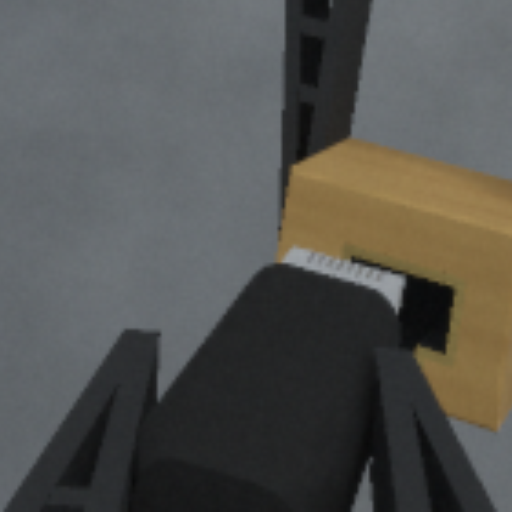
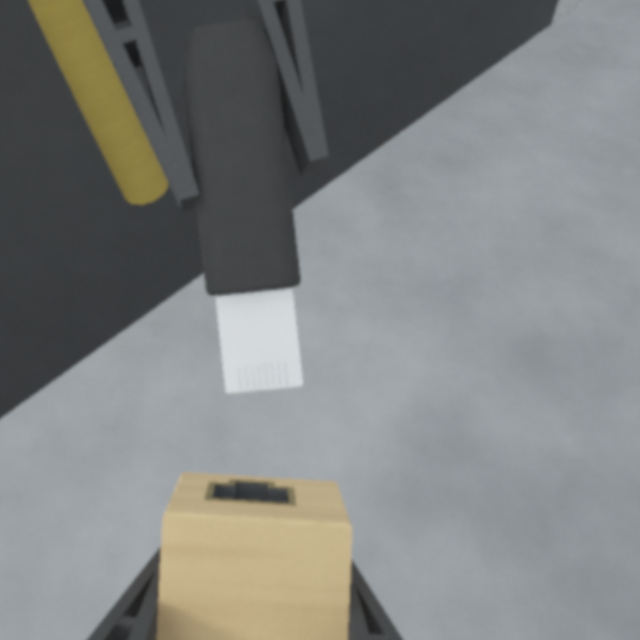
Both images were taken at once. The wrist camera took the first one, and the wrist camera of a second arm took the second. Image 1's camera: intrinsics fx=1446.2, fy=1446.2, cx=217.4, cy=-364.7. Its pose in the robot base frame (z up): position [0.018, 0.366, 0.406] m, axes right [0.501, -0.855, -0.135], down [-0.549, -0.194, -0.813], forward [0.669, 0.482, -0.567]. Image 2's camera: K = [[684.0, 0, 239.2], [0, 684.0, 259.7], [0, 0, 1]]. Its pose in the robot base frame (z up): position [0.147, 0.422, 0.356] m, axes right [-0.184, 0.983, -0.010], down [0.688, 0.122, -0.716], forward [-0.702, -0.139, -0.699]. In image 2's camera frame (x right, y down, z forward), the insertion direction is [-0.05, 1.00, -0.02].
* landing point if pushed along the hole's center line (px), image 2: (259, 504)
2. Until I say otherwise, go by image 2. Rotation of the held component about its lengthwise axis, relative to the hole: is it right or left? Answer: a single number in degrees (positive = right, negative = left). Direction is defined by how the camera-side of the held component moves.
-1
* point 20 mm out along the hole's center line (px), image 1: (343, 354)
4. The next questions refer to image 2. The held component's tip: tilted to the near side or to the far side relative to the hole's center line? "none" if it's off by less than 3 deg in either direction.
none
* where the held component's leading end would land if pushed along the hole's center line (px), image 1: (391, 254)
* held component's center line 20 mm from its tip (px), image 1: (307, 361)
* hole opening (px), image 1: (397, 304)
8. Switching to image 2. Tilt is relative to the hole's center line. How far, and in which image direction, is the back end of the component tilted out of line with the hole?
9° to the left
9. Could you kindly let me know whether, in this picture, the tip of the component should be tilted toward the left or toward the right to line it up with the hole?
The tip should be tilted toward the left.
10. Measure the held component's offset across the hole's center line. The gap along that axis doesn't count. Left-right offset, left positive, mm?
-1.5 mm
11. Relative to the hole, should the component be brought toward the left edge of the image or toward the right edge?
It should be brought toward the left edge.
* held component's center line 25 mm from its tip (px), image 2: (247, 226)
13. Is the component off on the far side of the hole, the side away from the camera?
No
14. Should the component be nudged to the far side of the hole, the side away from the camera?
Yes
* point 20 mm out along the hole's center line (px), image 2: (256, 369)
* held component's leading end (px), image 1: (342, 294)
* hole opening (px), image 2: (250, 493)
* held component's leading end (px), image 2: (265, 387)
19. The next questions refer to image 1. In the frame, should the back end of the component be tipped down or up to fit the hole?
up
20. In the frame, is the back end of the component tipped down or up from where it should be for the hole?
down
